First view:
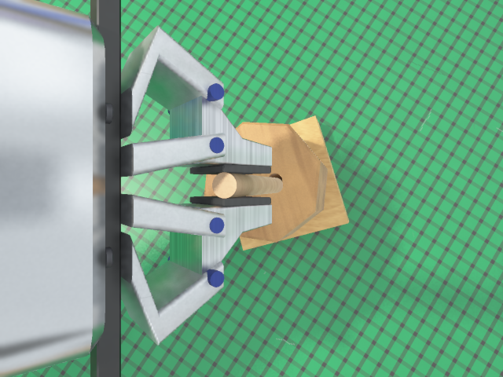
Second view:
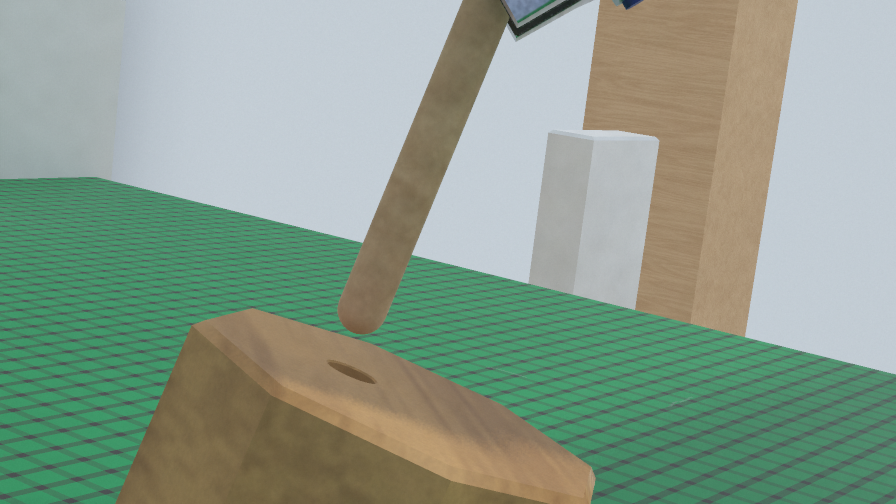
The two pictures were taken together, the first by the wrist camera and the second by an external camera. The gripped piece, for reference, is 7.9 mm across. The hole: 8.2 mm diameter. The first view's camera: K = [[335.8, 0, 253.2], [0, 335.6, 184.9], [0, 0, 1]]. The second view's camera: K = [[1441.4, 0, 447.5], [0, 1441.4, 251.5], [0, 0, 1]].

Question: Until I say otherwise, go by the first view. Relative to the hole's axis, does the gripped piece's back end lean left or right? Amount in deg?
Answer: Right, 1.4 deg
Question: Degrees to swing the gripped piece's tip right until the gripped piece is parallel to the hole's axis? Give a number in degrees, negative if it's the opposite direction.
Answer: 1.4
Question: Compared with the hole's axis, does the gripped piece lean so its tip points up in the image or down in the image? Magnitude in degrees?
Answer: Up, 2.5 deg
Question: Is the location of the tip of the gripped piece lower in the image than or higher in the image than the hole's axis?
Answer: Lower
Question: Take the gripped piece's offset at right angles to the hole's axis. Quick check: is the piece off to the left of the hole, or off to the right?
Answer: It's off to the right.
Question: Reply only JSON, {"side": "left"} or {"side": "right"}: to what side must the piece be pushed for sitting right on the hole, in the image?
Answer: {"side": "left"}
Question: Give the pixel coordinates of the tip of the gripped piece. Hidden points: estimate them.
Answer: (277, 185)
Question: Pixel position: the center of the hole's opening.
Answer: (274, 181)
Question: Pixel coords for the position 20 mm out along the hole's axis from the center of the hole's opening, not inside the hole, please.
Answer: (265, 178)
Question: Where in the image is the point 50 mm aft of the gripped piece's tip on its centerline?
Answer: (251, 185)
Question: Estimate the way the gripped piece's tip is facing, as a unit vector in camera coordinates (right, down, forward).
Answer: [0.27, 0.00, 0.96]
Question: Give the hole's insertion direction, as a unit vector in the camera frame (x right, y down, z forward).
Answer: [0.29, 0.04, 0.96]
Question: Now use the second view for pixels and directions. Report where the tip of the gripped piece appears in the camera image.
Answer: (353, 332)
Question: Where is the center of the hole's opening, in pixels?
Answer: (351, 371)
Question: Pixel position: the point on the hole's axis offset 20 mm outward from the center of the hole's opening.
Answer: (402, 256)
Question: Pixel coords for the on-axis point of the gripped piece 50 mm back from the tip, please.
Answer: (472, 40)
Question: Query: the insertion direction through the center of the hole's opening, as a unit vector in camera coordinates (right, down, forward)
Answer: [-0.40, 0.91, 0.09]
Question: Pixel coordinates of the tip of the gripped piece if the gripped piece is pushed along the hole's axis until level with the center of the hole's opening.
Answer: (339, 362)
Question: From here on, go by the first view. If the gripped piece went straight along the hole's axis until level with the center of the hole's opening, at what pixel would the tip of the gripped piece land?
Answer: (279, 185)
